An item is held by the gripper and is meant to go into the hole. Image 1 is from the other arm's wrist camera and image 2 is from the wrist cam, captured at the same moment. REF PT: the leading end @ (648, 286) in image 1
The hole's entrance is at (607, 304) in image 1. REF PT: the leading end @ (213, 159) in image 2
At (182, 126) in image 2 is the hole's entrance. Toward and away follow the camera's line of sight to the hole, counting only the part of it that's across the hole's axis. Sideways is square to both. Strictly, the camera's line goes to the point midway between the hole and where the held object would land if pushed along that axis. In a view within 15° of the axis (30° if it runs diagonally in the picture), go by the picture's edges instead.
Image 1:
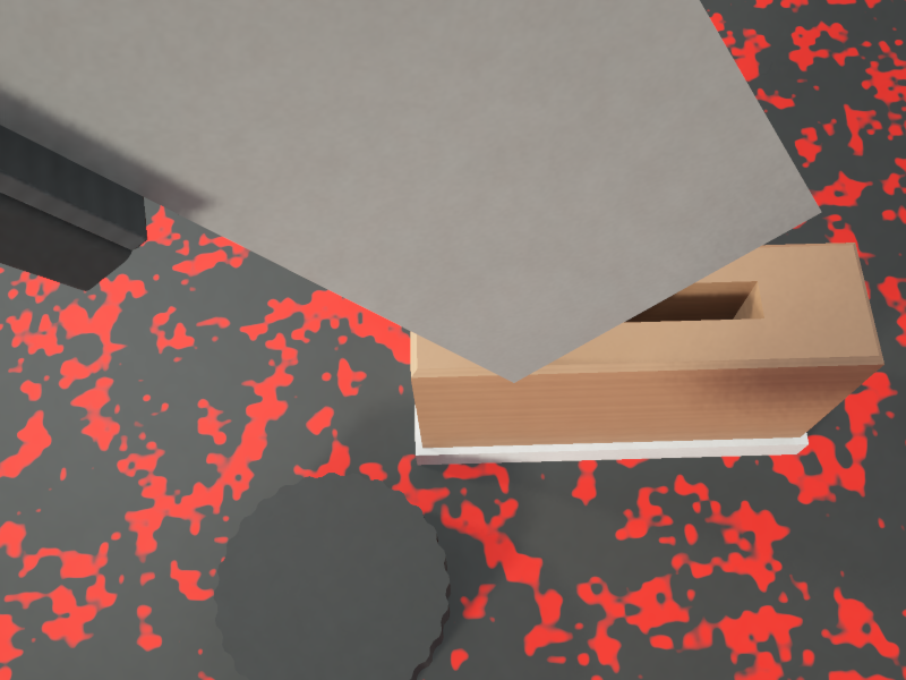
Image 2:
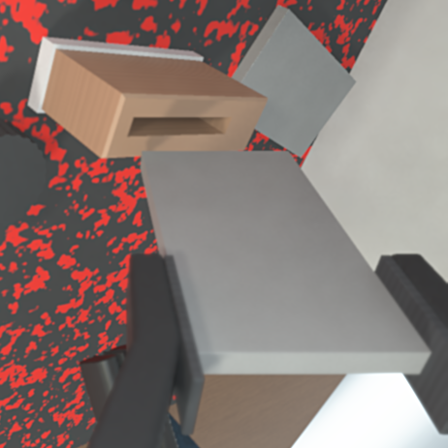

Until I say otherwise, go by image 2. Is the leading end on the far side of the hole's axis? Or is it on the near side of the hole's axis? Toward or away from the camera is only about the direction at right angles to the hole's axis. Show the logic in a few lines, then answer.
Image 2: leading end at (213, 159), hole at (182, 126)
Image 1: leading end at (648, 286), hole at (607, 304)
Let g be the gap along the axis, d the offset away from image 2's camera, and s the offset downward in image 2
s ≈ 3.5 mm
In image 2 it looks 15.5 mm out along the axis: 0.8 g + 0.6 d - 0.01 s = 15.5
In image 1 it looks 4.9 mm across the axis (right is positive): 1.0 d - 0.01 s = 4.9
Solving: g = 15.7 mm, d = 4.9 mm
Answer: Far side

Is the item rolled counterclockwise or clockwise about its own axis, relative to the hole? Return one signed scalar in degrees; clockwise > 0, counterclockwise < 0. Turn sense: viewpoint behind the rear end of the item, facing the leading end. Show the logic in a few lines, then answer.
Across its leading end, its midline runs from (140, 159) to (285, 159)
Matched to the hole, that would run from (145, 141) to (279, 176)
So it's rolled about 15° counterclockwise
Answer: -15

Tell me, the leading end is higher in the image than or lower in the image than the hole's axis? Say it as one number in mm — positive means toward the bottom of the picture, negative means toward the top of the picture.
3.5

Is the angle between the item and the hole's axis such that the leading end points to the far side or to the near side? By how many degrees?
Far side, 31°
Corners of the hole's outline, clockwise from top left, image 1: (453, 289), (757, 281), (764, 318), (454, 327)
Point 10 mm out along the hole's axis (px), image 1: (617, 275)
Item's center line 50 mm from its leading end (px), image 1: (460, 122)
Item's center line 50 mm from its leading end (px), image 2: (249, 238)
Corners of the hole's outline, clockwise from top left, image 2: (133, 117), (232, 117), (224, 133), (126, 136)
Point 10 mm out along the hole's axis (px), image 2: (201, 138)
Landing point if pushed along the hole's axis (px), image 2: (183, 138)
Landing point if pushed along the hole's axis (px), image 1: (630, 330)
